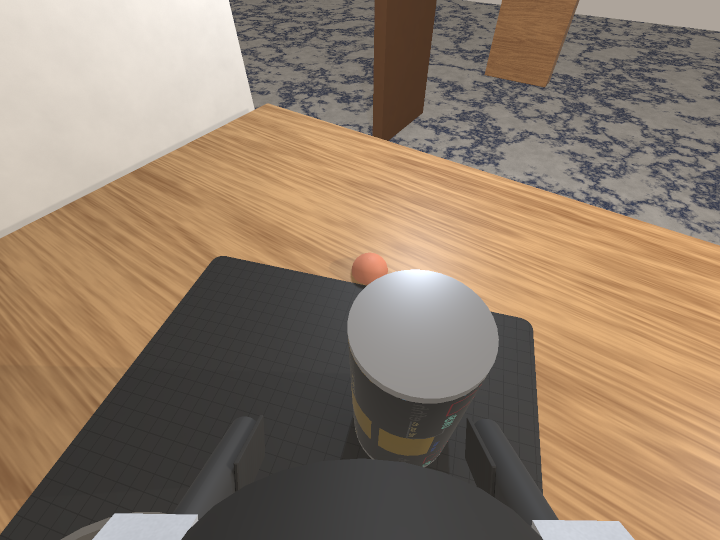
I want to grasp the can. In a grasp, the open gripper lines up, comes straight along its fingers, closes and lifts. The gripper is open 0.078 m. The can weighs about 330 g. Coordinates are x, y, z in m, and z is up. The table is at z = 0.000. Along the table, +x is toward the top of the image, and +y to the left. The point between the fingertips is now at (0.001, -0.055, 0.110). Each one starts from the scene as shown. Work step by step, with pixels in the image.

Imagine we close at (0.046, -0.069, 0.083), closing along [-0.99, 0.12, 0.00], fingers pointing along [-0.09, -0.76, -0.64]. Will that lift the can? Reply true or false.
Open fingertips: (386, 439) and (395, 302)
Their height above the table: 0.083 m
Way in: clear.
The fingers overlap it by 0.035 m from their tips.
Width at the pads: 0.064 m
Once gripped, the pads press on it about 10° from head-on.
Weight: about 330 g
Center of mass: (408, 382)
The pads can hold that.
Answer: true

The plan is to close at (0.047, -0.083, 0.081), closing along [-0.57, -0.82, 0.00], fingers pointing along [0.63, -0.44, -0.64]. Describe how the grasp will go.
Open fingertips: (356, 326) and (486, 402)
Their height above the table: 0.081 m
Way in: clear.
The fingers overlap it by 0.054 m from their tips.
Width at the pads: 0.065 m
Once gripped, the pads press on it head-on.
Weight: about 330 g
Center of mass: (408, 382)
The pads can hold that.
Answer: It's held firmly, and lifts cleanly.

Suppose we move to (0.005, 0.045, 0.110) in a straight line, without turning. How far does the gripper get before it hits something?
Path of the gripper's tip: (364, 436) to (113, 425)
Height above the table: 0.110 m to 0.110 m
Nothing is in the way.
Answer: All the way

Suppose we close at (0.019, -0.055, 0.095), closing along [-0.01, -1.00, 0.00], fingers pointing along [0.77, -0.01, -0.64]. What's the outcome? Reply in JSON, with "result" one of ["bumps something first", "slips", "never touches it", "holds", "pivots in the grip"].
Open fingertips: (279, 402) and (450, 404)
Their height above the table: 0.095 m
Way in: a finger hits the can at (460, 402).
Answer: {"result": "bumps something first"}

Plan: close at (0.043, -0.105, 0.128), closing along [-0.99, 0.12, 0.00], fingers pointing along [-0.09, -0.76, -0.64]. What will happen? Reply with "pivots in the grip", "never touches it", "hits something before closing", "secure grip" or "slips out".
Open fingertips: (493, 409) and (472, 253)
Their height above the table: 0.128 m
Way in: clear.
The fingers overlap it by 0.001 m from their tips.
They meet a corner or a slope.
That's too steep for friction to hold.
Answer: slips out

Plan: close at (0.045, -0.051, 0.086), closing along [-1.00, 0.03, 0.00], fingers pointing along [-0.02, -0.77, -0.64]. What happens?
Open fingertips: (353, 441) and (358, 301)
Their height above the table: 0.086 m
Way in: clear.
The fingers overlap it by 0.011 m from their tips.
They meet a corner or a slope.
That's too steep for friction to hold.
Answer: It slips out as the fingers close.

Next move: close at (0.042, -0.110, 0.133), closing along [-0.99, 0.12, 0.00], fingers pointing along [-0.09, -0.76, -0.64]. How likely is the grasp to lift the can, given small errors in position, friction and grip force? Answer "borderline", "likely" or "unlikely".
Open fingertips: (513, 407) and (486, 247)
Their height above the table: 0.133 m
Way in: clear.
Between the pads: nothing. They close 0.006 m to the side of it.
Answer: unlikely
